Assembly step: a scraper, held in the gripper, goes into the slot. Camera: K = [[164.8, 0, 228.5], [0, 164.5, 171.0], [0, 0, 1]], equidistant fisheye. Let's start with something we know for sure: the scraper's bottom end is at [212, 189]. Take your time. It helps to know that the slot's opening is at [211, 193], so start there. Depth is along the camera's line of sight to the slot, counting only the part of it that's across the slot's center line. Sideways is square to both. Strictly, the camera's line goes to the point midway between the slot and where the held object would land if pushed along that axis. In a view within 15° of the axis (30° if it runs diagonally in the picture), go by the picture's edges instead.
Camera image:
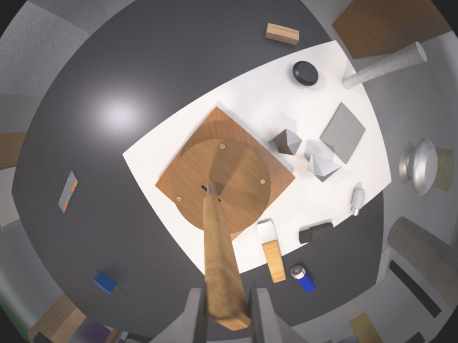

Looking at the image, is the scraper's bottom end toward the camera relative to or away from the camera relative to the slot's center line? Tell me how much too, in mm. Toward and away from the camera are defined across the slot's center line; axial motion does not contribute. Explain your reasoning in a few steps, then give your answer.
Tip at [212, 189], slot at [211, 193]
Gap along the axis ≈ 2.7 mm
Pushed straight in, it lands at [213, 188]
Its miss has a component of 5.3 px toward the camera
Scale that way ≈ 0.96 px/mm
Offset = 5.3 / 0.96 = 5.5 mm
Answer: Toward, 5.5 mm
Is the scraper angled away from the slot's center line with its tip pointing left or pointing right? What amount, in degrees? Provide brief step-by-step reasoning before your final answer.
Tip at [212, 189]
50 mm back along its center line: [216, 218]
If it were straight, that would be at [201, 211]
The difference has a component of 16.3 px right
At about 1.49 px/mm, that's 16.3 / 1.49 = 10.9 mm
Its rear end leans asin(10.9 / 50) = 13° that way, so its tip points left
Answer: Left, 13°
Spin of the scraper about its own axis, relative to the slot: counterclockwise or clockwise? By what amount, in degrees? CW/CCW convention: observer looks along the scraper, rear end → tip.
Clockwise, 26°
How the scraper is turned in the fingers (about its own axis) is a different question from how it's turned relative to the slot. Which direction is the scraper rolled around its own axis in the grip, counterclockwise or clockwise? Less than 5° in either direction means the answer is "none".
Counterclockwise
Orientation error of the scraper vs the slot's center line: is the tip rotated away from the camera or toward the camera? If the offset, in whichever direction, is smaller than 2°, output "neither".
neither
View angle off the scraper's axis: 24°
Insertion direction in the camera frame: [0.05, -0.18, 0.98]
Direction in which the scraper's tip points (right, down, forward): [-0.14, -0.29, 0.95]
